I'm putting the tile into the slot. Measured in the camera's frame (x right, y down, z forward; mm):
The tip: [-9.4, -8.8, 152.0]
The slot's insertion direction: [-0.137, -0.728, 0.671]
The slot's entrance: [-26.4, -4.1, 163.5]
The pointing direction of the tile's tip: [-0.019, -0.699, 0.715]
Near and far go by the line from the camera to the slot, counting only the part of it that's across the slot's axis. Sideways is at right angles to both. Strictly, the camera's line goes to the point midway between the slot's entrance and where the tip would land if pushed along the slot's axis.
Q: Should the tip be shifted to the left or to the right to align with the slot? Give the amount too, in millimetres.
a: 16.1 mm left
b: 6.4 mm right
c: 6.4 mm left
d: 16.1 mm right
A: a
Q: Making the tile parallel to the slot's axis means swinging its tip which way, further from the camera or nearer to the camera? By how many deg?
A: 3° nearer
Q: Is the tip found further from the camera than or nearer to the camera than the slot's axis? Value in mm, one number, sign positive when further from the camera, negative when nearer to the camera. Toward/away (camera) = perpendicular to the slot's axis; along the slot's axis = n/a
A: -12.0
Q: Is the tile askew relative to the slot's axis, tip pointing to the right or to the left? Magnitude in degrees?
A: 7° right
